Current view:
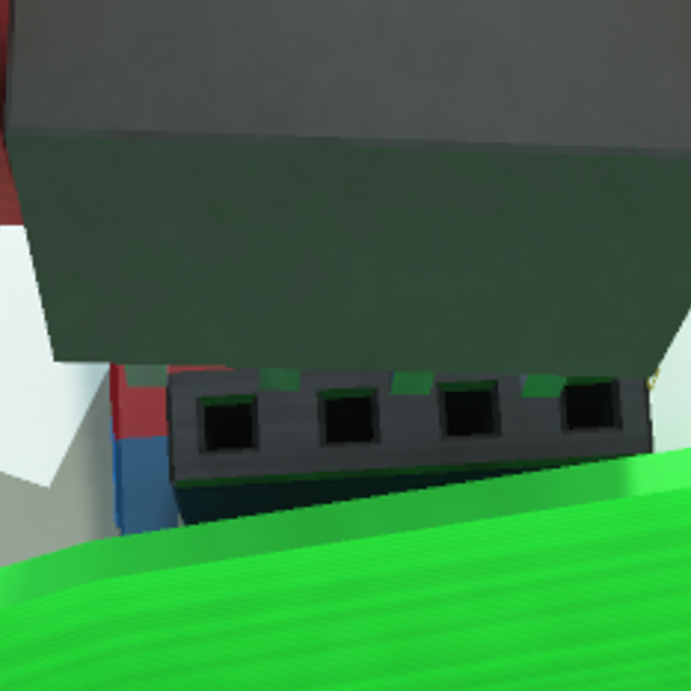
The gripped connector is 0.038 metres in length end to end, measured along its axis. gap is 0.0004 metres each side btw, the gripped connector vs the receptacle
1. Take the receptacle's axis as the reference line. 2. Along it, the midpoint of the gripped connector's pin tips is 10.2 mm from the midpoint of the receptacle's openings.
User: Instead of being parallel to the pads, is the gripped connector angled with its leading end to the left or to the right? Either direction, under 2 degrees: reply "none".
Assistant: Left

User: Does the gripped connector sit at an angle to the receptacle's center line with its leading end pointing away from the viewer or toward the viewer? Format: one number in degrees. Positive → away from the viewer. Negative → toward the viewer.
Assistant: 0

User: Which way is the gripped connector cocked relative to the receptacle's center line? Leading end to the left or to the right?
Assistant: Left

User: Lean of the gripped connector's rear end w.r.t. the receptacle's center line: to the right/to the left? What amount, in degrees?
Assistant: Right, 4 degrees

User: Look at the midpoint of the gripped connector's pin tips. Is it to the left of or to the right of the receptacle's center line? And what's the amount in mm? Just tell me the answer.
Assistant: Left, 4.1 mm

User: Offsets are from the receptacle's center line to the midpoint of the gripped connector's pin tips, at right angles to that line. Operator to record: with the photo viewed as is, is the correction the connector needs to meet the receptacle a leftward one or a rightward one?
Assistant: Rightward

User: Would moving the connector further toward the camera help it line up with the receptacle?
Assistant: No

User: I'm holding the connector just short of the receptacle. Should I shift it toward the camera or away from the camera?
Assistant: I should shift it away from the camera.

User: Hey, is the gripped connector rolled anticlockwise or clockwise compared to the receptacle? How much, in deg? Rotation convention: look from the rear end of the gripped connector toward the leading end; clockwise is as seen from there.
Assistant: Clockwise, 3 degrees
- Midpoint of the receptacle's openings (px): [409, 413]
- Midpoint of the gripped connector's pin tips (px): [344, 373]
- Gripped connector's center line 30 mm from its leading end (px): [379, 141]
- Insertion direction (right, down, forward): [0.00, 0.20, 0.98]
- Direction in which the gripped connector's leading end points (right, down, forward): [-0.07, 0.19, 0.98]
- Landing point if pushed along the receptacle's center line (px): [347, 430]
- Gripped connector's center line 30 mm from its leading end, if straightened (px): [332, 138]
